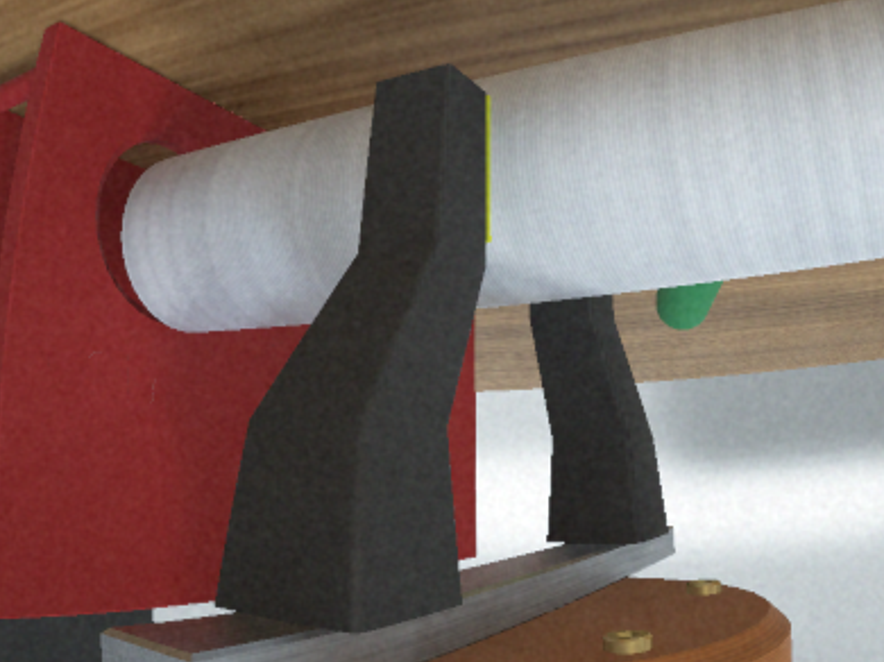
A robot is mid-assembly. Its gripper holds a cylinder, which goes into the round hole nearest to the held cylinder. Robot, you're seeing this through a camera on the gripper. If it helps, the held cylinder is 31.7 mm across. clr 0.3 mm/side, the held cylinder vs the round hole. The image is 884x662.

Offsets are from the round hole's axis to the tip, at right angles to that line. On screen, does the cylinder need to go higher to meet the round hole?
Yes
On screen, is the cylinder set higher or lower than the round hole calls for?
lower
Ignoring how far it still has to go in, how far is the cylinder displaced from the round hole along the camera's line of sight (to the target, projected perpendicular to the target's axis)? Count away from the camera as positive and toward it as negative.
+1 mm
